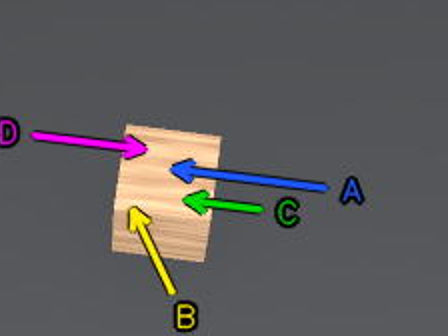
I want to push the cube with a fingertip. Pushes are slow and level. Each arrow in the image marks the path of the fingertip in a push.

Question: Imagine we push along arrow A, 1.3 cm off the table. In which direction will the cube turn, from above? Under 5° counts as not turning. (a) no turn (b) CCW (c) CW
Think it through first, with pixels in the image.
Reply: The push goes from (324, 188) to (174, 169).
In the image, it goes mostly left.
The center of mass is at (165, 194). Projected to the push's height, it's at (164, 200).
The push's line passes above the center of mass.
Pushing left, above the center of mass, turns it counterclockwise.
Answer: b
